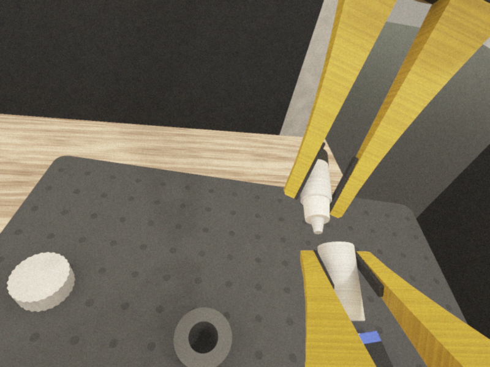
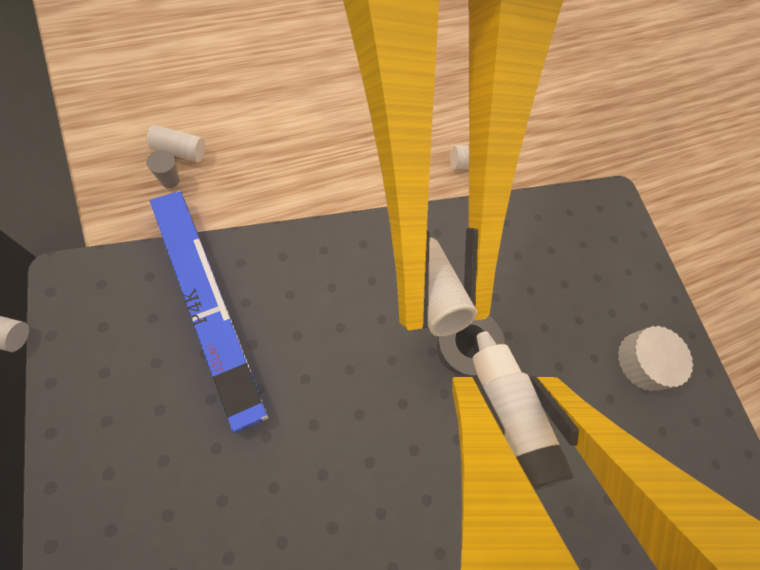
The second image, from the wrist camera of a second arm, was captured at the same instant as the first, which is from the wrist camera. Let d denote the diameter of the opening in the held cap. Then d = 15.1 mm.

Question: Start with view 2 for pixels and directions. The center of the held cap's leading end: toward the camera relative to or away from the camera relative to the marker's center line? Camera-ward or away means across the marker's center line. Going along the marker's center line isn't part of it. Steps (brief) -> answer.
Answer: View 2: leading end at (454, 322), marker at (482, 334)
View 1: leading end at (335, 246), marker at (318, 232)
Let g be the gap along the axis, d the offset away from view 2's camera, and s the offset to the right in view 2
s ≈ -7.7 mm
In view 2 it looks 7.5 mm out along the axis: 0.94 g - 0.35 d - 0.01 s = 7.5
In view 1 it looks 8.2 mm across the axis (right is positive): -0.74 d - 0.67 s = 8.2
Solving: g = 6.4 mm, d = -4.1 mm
Final answer: Toward
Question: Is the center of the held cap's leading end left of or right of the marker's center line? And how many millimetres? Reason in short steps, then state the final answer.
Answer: Leading end at (454, 322), marker at (482, 334)
Gap along the axis ≈ 6.5 mm
Pushed straight on, it lands at (460, 338)
Its miss has a component of 22.0 px left
Scale that way ≈ 2.86 px/mm
Offset = 22.0 / 2.86 = 7.7 mm
Final answer: 7.7 mm left
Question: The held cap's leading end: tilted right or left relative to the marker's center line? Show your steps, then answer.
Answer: Leading end at (454, 322)
20 mm back along its center line: (432, 280)
If it were straight, that would be at (436, 276)
The difference has a component of 5.2 px left
At about 2.63 px/mm, that's 5.2 / 2.63 = 2.0 mm
Its tail end leans asin(2.0 / 20) = 6° that way, so its leading end points right
Final answer: Right
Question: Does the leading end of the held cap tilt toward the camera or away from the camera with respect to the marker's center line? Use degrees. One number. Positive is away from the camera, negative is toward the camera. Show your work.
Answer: Leading end at (454, 322)
20 mm back along its center line: (432, 280)
If it were straight, that would be at (436, 276)
The difference has a component of 1.4 px away from the camera
At about 1.28 px/mm, that's 1.4 / 1.28 = 1.1 mm
Its tail end leans asin(1.1 / 20) = 3° that way, so its leading end points toward the camera
Final answer: -3
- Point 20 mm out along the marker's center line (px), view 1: (320, 270)
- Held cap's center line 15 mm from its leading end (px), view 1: (339, 276)
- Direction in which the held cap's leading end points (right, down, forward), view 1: [0.02, -0.89, 0.45]
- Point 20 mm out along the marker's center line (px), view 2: (462, 288)
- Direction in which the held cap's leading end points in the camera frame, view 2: [0.32, 0.75, -0.57]
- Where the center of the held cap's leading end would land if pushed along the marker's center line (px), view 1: (334, 234)
